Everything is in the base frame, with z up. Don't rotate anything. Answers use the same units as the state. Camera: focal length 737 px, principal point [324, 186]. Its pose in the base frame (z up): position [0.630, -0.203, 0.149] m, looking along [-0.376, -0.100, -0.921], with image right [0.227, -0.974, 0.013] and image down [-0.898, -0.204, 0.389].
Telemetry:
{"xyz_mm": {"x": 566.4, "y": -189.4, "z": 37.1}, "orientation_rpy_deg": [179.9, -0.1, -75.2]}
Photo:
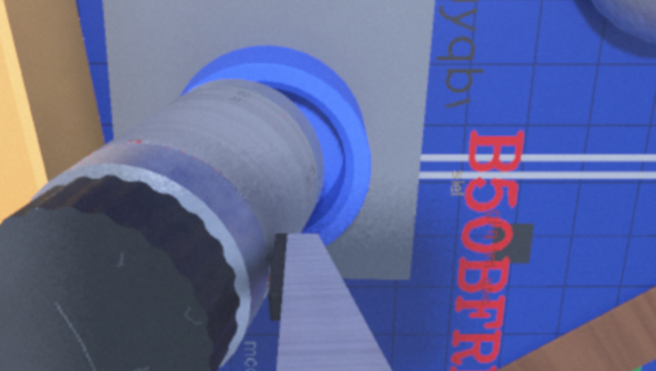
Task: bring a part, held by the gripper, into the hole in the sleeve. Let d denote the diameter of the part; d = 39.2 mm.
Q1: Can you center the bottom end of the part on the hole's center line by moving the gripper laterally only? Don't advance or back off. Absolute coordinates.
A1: {"x": 561.1, "y": -194.9, "z": 37.1}
